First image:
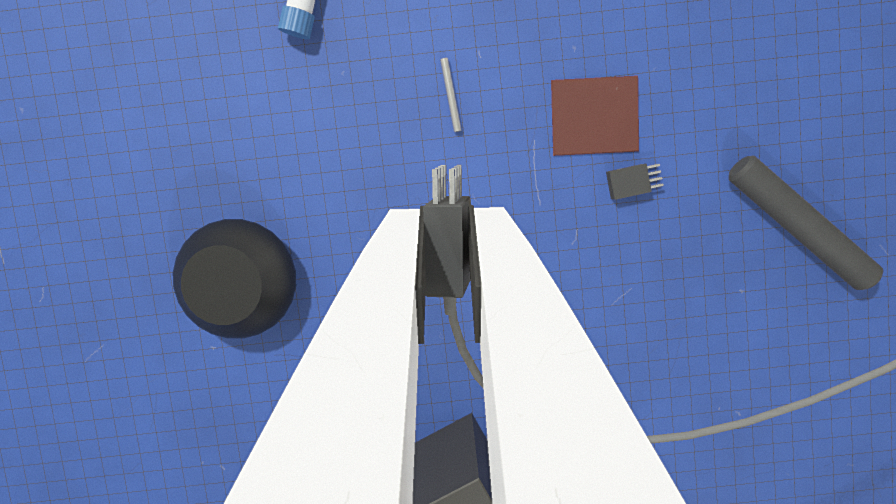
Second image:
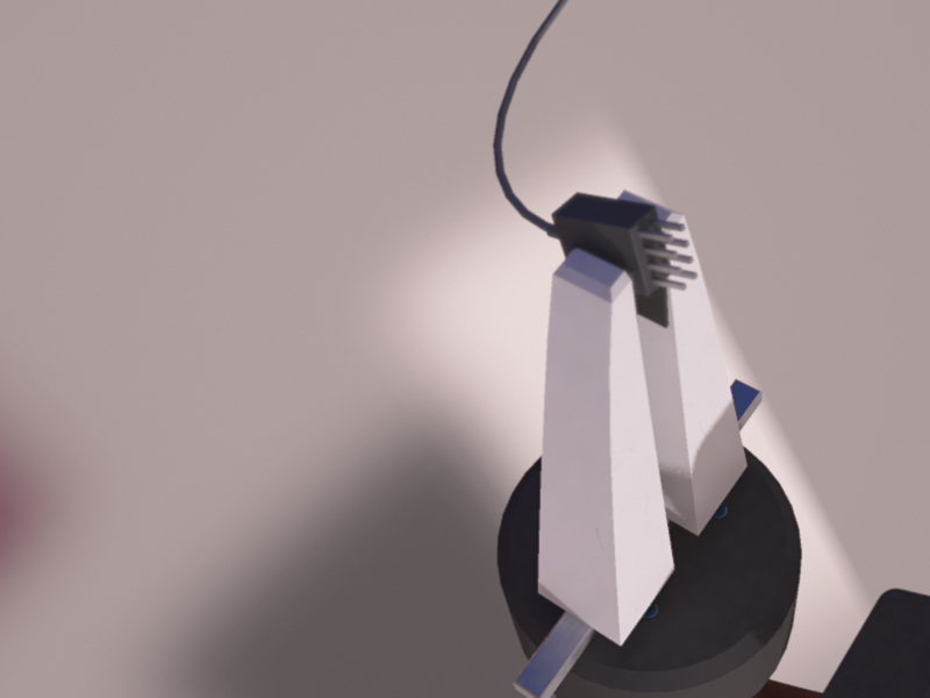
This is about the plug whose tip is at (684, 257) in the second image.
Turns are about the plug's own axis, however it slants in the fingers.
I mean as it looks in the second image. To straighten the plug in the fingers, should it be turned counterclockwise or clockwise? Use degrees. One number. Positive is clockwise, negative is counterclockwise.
-9.2
